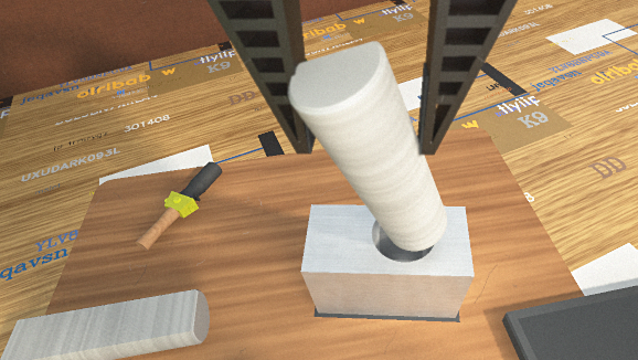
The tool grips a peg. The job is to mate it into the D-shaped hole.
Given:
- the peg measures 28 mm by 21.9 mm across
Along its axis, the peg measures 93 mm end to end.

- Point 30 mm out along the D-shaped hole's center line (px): [406, 195]
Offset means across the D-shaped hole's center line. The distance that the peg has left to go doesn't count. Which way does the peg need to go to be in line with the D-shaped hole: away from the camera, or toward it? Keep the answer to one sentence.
It needs to go toward the camera.
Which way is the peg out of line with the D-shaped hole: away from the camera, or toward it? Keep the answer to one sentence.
It is out of line away from the camera.
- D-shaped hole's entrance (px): [403, 233]
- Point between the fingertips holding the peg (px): [365, 145]
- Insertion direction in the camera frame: [0.06, 0.59, 0.81]
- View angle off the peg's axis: 29 deg
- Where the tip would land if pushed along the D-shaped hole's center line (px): [415, 229]
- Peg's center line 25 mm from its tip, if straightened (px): [420, 190]
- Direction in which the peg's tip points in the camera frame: [0.36, 0.49, 0.80]
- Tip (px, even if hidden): [416, 223]
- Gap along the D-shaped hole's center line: 5.6 mm
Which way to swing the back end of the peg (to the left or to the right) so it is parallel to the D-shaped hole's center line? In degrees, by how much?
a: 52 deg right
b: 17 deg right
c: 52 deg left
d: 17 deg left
b
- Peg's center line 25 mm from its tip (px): [402, 196]
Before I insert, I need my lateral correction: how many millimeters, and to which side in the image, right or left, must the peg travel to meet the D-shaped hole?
5.5 mm, left
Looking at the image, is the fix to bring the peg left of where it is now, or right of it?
The fix is to bring it left.
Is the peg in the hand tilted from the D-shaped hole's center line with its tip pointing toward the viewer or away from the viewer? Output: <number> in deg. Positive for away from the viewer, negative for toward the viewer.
8
